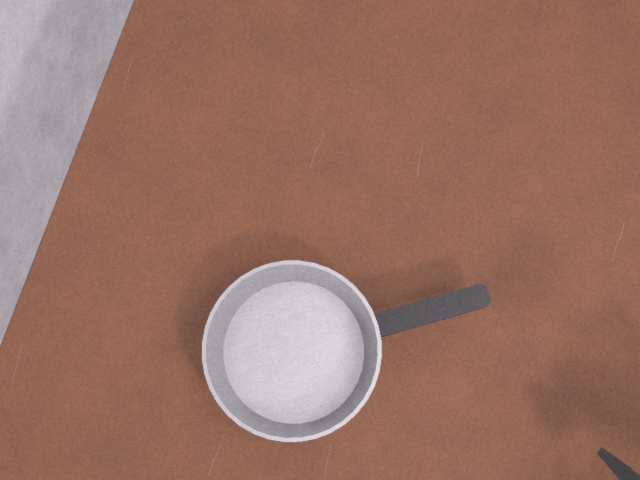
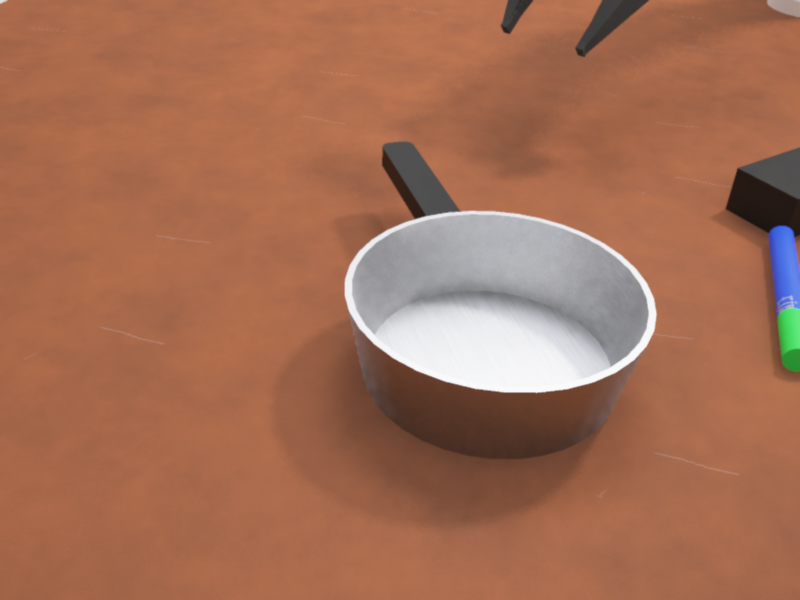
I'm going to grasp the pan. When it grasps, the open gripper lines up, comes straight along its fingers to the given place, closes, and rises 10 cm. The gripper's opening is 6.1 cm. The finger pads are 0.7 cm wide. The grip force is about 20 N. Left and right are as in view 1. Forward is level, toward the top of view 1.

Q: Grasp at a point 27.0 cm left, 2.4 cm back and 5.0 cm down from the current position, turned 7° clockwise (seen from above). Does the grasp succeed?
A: No
